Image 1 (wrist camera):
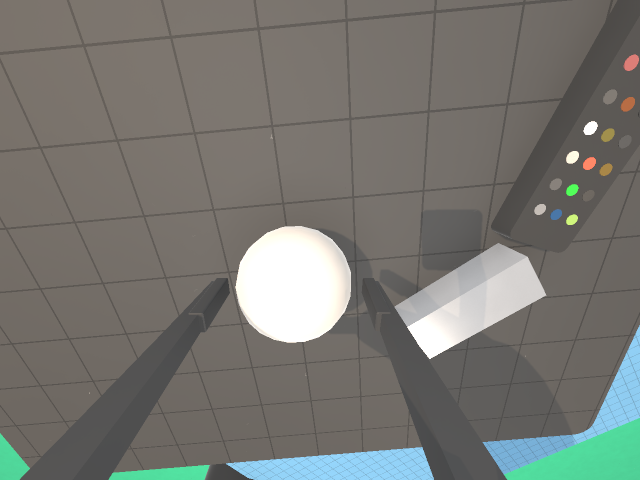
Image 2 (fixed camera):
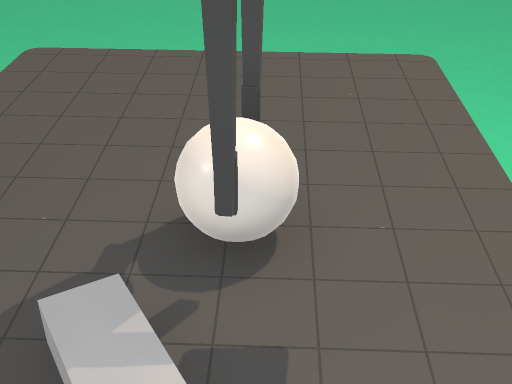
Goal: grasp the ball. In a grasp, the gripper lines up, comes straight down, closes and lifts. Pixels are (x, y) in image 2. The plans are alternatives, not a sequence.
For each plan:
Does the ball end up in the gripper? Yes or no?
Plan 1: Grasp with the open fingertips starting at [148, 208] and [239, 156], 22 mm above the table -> No
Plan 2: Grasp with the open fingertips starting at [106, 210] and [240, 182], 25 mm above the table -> No
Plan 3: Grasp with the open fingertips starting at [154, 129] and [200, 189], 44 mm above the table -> No
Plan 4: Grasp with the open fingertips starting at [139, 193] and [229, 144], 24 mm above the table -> No
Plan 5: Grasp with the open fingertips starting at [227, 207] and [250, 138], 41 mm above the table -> Yes
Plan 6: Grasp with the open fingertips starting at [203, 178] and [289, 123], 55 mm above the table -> No
